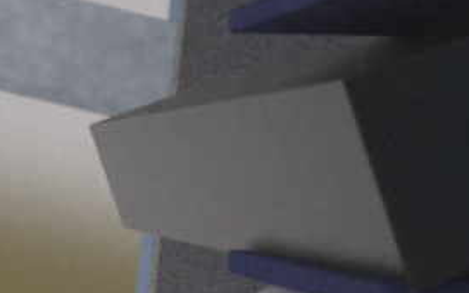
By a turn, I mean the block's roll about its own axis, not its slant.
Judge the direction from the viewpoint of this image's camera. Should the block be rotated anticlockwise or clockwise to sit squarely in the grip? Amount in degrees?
19 degrees clockwise

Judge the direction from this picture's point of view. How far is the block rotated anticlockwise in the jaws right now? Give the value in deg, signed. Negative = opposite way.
19

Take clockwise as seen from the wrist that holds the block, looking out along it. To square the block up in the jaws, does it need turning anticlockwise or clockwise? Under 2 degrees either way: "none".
clockwise

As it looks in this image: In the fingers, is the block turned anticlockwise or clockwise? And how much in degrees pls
19 degrees anticlockwise
